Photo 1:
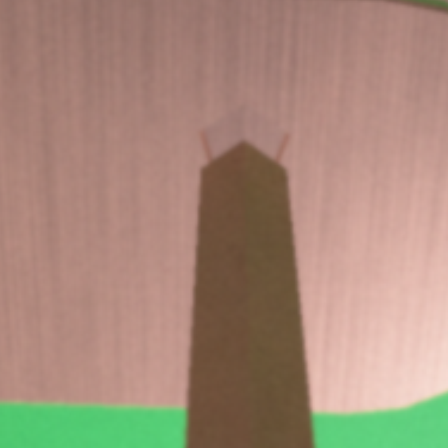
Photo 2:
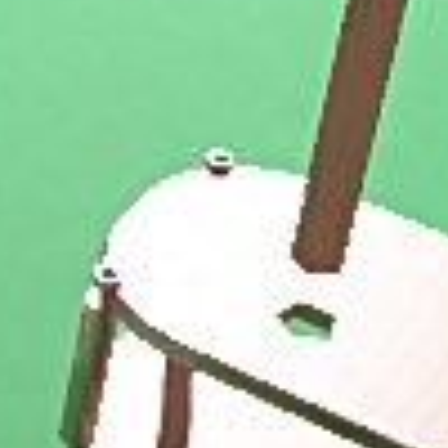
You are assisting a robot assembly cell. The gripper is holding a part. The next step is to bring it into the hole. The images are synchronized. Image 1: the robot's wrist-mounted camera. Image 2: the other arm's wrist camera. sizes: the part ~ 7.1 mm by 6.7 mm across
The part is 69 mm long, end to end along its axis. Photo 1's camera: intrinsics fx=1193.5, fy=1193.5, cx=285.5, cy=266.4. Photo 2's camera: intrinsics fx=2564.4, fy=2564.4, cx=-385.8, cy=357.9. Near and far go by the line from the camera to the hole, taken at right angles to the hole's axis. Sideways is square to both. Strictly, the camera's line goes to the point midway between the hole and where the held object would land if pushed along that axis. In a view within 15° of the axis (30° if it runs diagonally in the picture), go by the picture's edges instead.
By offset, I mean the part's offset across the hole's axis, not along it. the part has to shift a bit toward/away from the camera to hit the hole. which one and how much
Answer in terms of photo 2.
away, 1.4 mm

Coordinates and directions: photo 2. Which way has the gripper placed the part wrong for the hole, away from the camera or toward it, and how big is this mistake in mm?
Toward the camera, 1.4 mm.
